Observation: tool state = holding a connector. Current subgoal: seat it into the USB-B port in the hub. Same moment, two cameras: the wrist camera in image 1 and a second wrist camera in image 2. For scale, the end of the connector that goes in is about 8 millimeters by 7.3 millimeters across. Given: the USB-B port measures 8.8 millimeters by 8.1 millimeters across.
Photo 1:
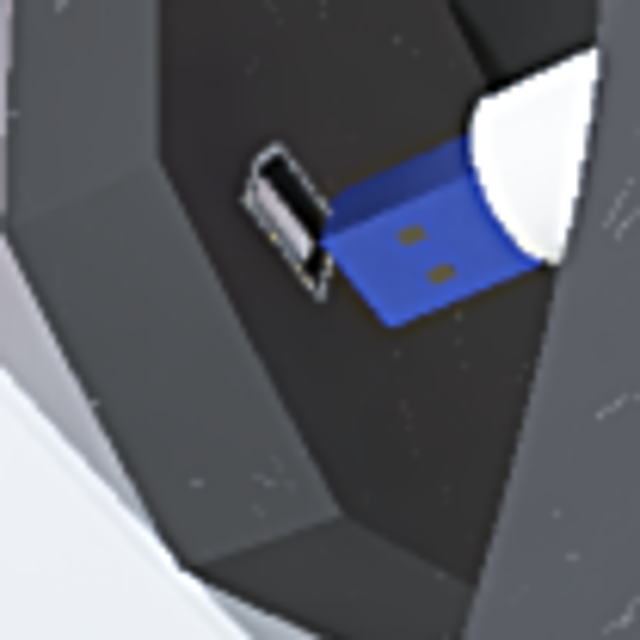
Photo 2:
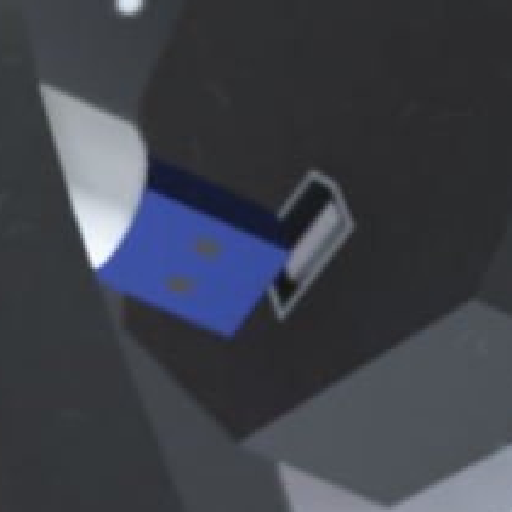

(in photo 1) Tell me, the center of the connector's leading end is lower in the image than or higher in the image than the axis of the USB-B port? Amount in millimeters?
4.2 mm lower
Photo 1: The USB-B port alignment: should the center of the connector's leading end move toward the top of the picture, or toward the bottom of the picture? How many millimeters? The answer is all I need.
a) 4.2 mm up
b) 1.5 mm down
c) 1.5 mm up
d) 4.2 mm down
a
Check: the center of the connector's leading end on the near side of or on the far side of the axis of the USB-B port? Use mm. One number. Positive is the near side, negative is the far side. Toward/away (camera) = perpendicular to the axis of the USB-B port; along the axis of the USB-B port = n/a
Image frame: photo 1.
6.6
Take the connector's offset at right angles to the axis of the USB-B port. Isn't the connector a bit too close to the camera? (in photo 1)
Yes
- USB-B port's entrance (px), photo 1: (293, 214)
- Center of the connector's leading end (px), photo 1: (359, 252)
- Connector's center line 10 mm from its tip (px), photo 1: (489, 195)
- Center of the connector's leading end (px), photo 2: (253, 264)
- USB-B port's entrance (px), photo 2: (302, 236)
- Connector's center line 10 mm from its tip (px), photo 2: (131, 211)
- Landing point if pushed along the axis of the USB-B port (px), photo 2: (330, 299)
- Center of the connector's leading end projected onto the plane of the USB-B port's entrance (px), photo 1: (277, 286)
